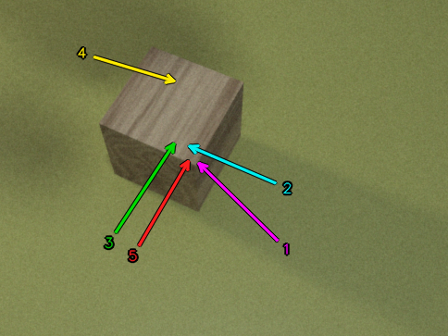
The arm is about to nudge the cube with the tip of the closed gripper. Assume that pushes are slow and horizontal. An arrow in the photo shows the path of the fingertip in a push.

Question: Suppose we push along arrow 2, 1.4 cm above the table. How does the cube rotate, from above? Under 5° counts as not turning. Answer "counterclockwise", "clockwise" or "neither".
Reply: neither
